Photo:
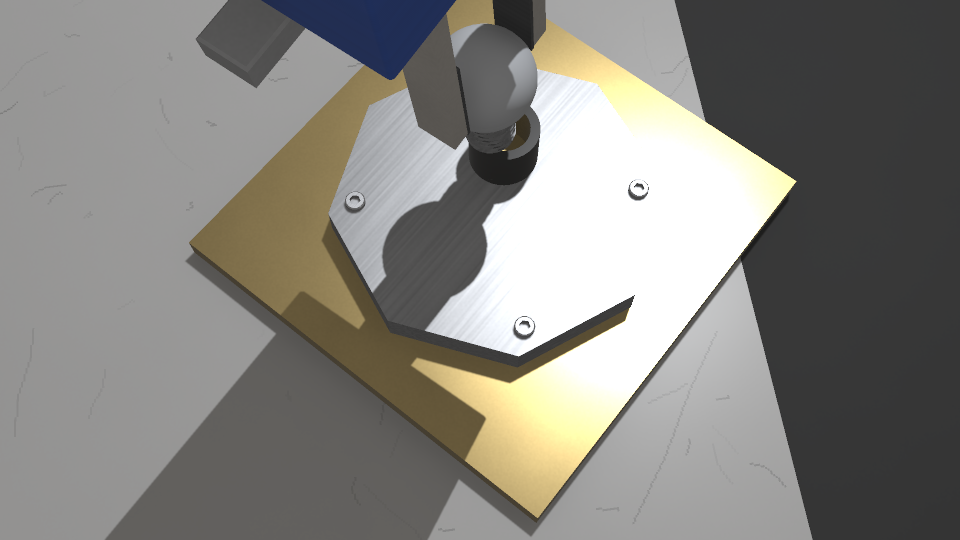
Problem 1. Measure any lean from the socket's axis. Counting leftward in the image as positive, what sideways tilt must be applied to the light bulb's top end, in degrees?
-4°

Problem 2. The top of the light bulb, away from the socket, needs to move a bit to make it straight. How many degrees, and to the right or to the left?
4° to the right

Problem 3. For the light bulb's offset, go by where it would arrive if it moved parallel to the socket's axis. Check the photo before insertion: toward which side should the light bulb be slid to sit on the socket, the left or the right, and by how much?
The right, 3.7 mm

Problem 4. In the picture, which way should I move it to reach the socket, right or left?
right

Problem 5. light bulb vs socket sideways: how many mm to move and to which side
3.7 mm, right

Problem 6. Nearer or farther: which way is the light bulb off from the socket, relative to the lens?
Nearer

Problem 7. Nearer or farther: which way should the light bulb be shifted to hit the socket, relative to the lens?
Farther

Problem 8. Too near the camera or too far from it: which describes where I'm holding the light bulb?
Too near the camera.

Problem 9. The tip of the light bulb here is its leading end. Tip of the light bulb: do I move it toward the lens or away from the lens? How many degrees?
Toward the lens, 6°

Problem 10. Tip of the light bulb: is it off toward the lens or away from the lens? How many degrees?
Away from the lens, 6°
